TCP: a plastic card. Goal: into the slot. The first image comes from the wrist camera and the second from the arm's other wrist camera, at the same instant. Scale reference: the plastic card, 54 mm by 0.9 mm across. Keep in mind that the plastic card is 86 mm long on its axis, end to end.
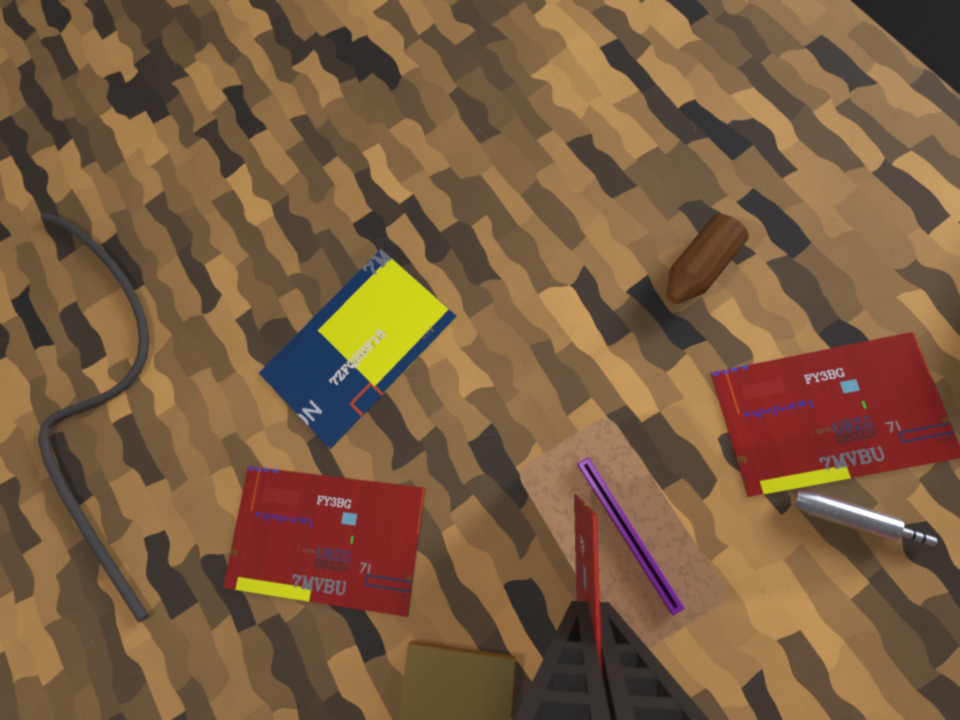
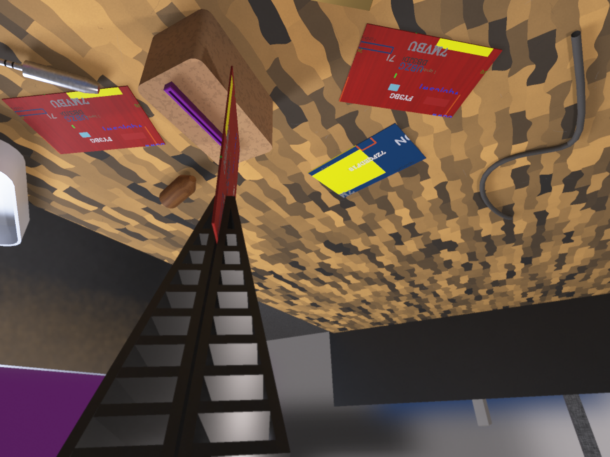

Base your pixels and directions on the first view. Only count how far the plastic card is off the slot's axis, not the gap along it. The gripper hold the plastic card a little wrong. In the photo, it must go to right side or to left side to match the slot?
Right side
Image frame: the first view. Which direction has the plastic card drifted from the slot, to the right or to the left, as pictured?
It has drifted to the left.
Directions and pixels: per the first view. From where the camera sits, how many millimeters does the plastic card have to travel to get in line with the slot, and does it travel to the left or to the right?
18.3 mm, to the right
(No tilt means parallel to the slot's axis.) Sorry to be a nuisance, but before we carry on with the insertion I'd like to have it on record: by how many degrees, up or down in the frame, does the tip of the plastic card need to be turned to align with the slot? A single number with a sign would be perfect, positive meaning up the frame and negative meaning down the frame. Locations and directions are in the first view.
-2°
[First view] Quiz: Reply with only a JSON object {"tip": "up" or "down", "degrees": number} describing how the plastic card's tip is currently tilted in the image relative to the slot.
{"tip": "up", "degrees": 2}
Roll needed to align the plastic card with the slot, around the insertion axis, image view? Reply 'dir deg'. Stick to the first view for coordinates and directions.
ccw 31
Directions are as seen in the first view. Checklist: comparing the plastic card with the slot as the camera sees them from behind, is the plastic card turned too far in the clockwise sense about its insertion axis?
Yes
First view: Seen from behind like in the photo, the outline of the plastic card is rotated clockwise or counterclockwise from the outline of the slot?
clockwise
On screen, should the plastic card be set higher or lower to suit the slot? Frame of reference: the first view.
higher
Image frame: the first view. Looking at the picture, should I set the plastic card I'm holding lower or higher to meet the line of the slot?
higher
